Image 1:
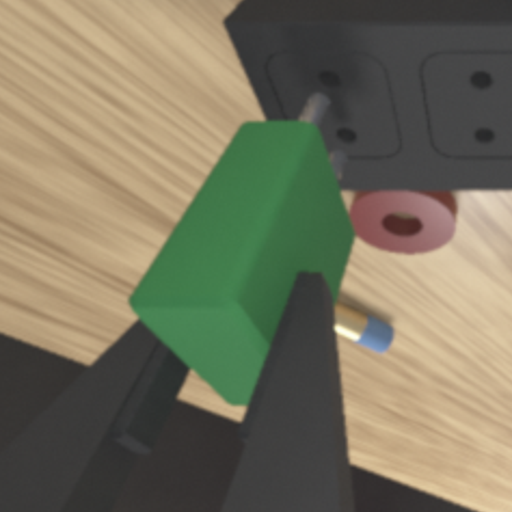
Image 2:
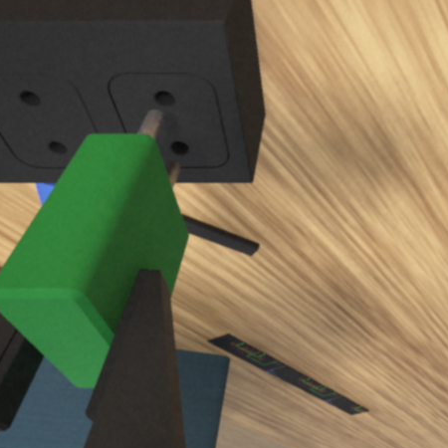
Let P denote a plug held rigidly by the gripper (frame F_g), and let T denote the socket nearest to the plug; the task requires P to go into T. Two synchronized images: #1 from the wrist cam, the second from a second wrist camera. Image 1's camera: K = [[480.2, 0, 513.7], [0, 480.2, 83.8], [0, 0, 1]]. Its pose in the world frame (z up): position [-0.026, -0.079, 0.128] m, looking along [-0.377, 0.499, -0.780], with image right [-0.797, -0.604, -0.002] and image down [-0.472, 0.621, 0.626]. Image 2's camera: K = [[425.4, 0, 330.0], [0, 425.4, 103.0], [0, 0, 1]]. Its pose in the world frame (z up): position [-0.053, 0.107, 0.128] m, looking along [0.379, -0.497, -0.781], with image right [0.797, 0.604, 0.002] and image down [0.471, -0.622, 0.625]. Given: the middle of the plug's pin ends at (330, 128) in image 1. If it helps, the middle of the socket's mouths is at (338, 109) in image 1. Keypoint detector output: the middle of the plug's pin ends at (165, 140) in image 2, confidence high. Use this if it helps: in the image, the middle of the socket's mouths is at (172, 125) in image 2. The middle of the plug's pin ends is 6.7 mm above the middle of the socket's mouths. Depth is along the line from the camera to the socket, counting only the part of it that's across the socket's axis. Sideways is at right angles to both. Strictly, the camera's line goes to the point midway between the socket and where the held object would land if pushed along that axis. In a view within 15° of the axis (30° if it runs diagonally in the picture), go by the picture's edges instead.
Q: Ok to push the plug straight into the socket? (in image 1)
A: Yes. It's lined up and straight, so push it straight in.

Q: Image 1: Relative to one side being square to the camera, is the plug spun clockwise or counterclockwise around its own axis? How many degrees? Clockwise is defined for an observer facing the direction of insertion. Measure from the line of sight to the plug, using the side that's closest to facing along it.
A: Counterclockwise, 29 degrees

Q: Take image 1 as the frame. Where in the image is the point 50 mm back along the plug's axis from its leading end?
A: (238, 339)

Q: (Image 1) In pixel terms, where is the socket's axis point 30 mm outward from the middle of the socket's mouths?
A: (296, 205)

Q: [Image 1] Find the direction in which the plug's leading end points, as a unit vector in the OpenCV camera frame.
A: [0.00, -0.63, 0.78]

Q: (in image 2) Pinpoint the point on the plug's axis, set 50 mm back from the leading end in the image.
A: (85, 327)

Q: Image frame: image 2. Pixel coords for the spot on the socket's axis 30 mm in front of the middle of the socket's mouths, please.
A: (135, 210)

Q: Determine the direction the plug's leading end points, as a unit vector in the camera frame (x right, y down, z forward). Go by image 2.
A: [0.00, -0.62, 0.78]

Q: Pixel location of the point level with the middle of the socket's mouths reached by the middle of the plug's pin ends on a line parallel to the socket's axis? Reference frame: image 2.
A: (172, 124)

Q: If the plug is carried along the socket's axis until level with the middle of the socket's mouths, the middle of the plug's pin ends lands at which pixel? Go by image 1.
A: (337, 110)
